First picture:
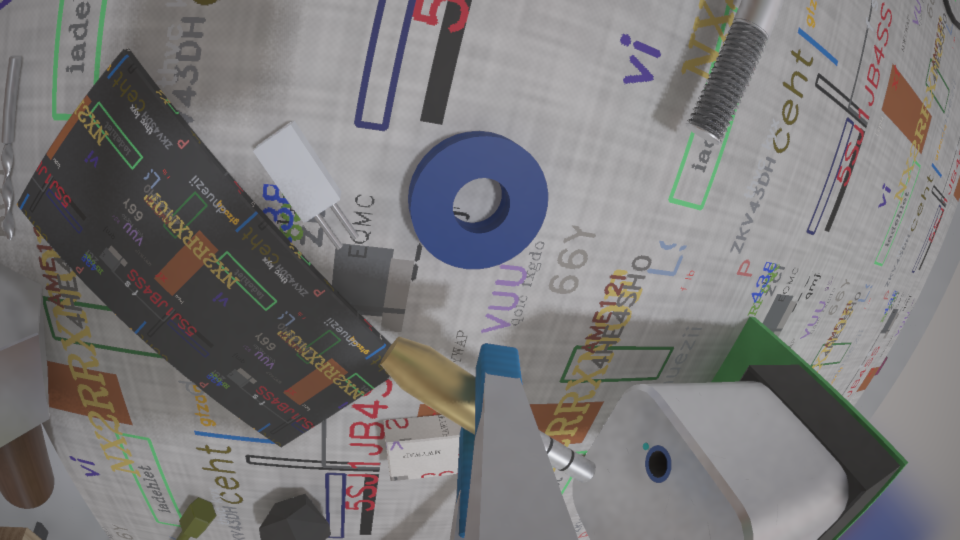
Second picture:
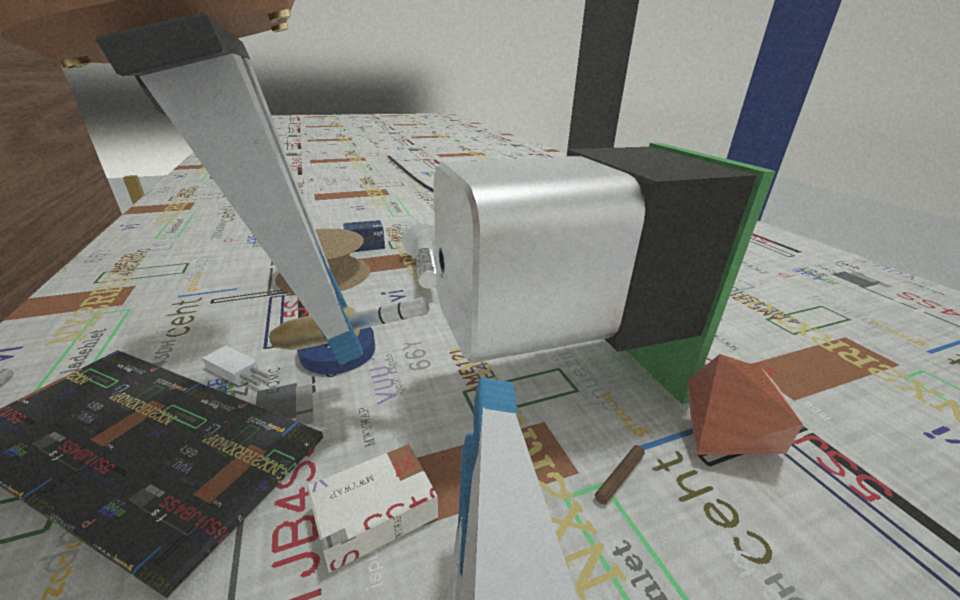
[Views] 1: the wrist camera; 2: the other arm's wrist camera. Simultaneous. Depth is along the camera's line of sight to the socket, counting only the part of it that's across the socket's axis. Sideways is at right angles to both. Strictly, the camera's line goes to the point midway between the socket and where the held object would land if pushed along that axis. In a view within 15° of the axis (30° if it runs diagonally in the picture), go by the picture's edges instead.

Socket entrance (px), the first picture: (658, 464)
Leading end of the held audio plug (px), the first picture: (589, 473)
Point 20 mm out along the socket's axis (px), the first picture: (593, 472)
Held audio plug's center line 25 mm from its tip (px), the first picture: (519, 433)
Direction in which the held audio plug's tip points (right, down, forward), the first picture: [0.79, 0.58, 0.18]
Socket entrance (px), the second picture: (441, 260)
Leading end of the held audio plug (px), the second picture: (427, 305)
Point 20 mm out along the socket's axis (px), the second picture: (388, 266)
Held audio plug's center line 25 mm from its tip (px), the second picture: (363, 319)
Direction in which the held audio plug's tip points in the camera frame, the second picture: [0.96, -0.21, -0.20]
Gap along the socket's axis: 9.0 mm
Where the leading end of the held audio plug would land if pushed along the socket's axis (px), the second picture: (451, 302)
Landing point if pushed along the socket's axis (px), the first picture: (615, 470)
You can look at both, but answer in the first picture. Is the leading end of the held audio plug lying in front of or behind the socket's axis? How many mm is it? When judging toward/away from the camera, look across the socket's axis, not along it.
17.5 mm behind
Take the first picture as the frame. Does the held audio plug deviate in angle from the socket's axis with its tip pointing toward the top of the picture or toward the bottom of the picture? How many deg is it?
28° down
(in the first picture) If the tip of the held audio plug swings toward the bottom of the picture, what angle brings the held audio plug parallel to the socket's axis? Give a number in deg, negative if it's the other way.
-28
